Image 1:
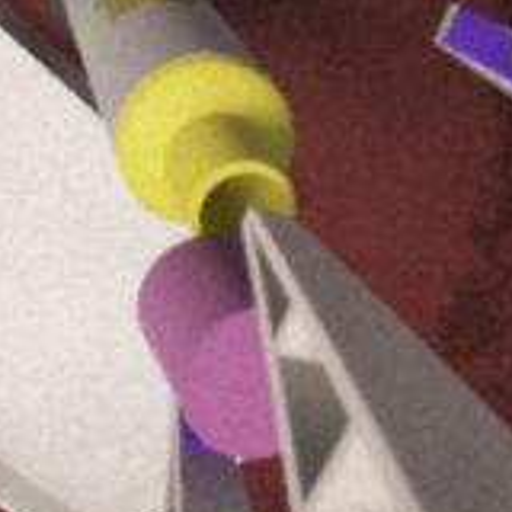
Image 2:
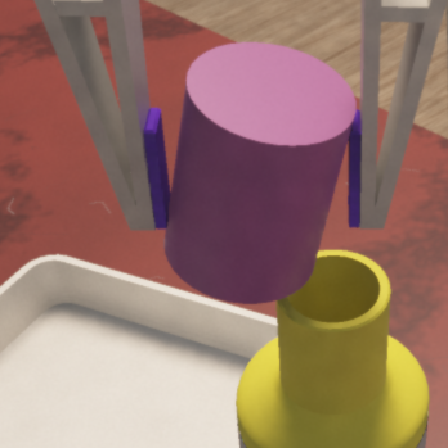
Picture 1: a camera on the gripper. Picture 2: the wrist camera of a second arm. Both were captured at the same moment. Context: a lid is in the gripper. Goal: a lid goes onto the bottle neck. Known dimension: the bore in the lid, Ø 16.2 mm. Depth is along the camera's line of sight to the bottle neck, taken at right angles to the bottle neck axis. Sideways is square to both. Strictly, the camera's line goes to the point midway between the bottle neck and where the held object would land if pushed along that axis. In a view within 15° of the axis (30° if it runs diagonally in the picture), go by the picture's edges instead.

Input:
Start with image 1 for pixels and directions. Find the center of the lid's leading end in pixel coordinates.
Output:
(205,301)

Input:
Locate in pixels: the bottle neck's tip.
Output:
(243,213)

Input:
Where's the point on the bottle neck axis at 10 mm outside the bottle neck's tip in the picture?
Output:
(262,250)

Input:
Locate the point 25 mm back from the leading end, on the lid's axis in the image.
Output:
(263,382)

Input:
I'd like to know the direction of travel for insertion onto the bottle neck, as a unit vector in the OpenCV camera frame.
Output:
[-0.09, -0.53, 0.85]

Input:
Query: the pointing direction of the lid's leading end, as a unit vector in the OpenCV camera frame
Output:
[-0.13, -0.35, 0.93]

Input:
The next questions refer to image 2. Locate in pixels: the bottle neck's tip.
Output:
(333,288)

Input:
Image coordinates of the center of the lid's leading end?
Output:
(240,250)

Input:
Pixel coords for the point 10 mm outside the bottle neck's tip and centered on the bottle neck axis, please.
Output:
(333,232)

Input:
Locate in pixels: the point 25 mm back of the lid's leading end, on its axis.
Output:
(272,94)

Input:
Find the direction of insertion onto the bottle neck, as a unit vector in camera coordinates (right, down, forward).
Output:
[-0.08, 0.73, 0.68]

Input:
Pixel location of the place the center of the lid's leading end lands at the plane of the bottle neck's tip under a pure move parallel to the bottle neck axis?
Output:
(242,276)

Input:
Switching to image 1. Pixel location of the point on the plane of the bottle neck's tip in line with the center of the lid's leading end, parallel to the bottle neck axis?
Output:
(198,283)

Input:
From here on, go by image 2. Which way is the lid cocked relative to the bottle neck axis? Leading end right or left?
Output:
left

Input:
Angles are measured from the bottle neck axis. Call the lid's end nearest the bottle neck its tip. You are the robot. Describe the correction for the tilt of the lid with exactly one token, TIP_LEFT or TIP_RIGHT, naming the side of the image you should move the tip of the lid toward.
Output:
TIP_RIGHT

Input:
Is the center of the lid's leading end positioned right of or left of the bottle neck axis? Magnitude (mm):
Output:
left, 11.6 mm

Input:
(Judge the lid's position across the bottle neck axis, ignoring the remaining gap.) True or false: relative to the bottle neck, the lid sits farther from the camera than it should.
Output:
True

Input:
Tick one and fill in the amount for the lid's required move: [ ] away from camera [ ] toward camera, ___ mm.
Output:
Toward camera, 2.9 mm

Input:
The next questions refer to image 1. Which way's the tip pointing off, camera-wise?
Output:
Away from the camera.
